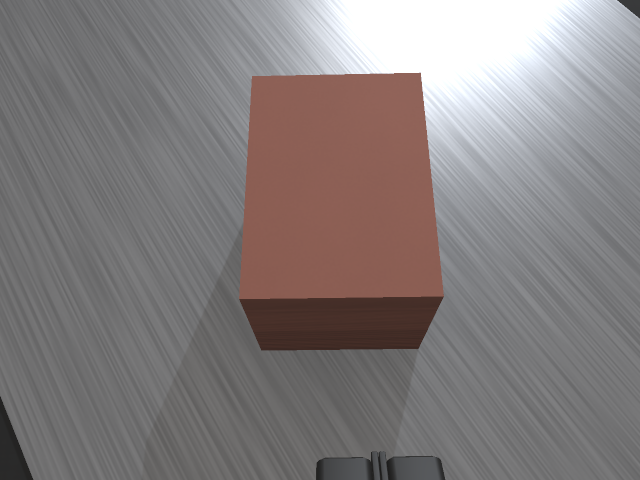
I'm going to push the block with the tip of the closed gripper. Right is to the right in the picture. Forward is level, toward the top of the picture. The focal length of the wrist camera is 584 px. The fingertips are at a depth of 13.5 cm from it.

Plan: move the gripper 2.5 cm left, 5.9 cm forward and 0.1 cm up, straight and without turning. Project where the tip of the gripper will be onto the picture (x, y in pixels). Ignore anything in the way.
(278, 243)

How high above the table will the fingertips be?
4.2 cm

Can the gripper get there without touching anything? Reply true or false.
false

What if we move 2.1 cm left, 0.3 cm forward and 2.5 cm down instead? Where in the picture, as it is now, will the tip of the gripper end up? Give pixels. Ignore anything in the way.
(294, 472)

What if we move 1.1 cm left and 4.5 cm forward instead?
(328, 294)
